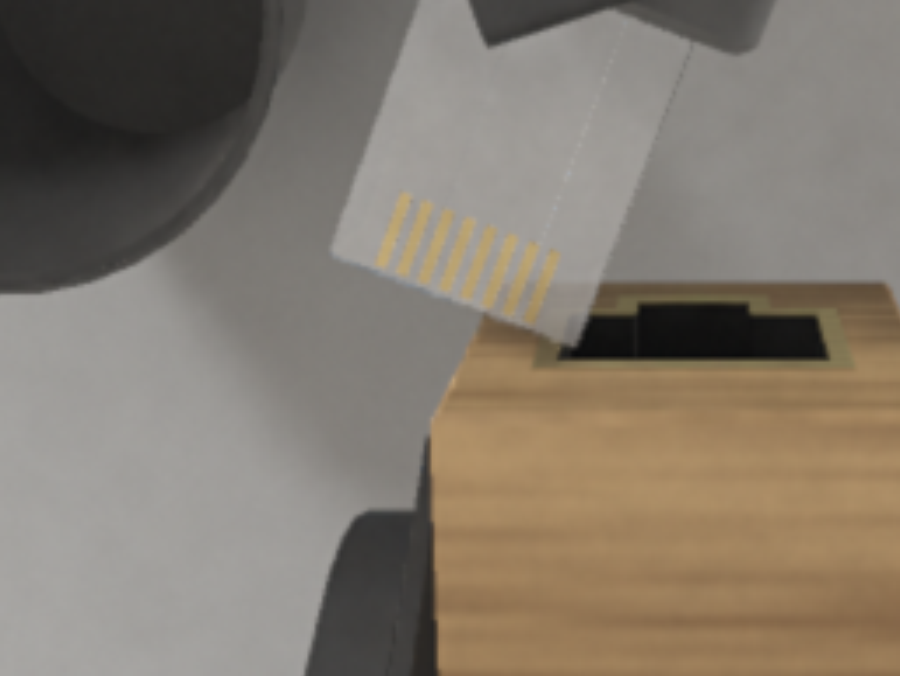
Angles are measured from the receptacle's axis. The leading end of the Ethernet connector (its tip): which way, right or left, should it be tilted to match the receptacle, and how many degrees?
Right, 21°
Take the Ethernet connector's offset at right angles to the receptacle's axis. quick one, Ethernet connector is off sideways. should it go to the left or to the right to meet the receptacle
to the right
